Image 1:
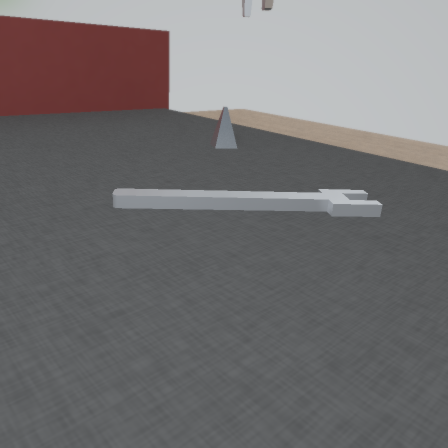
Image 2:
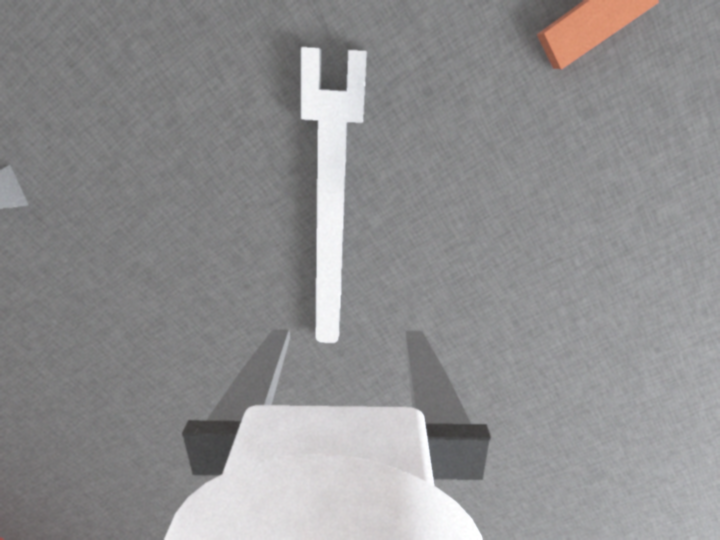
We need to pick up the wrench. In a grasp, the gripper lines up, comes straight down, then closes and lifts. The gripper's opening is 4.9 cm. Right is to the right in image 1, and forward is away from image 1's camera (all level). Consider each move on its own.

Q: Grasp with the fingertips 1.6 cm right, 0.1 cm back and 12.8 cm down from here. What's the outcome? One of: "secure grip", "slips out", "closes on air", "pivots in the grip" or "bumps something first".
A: bumps something first

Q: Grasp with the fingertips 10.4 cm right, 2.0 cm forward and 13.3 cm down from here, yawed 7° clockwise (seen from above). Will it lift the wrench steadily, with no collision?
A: No.

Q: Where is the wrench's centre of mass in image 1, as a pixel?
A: (258, 200)

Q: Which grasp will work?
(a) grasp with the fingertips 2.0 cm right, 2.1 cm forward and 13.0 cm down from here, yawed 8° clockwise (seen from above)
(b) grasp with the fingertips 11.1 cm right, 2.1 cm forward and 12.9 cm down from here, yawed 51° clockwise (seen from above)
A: (a)

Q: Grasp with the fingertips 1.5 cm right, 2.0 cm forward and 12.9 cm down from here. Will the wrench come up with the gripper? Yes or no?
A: Yes

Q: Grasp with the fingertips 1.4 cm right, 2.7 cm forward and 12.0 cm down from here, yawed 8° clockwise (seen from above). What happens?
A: The fingers miss it, and close on air.

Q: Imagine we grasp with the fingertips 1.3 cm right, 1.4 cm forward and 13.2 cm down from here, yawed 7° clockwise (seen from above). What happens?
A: It's held firmly, and lifts cleanly.

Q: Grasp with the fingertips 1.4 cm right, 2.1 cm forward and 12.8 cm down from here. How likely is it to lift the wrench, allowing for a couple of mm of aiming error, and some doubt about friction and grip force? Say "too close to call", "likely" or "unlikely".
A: likely

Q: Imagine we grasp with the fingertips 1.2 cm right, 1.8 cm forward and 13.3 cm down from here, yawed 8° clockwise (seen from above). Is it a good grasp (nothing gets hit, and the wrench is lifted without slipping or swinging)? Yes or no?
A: Yes

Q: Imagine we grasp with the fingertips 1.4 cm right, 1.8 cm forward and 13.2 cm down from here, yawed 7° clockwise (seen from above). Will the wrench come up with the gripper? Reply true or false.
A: true
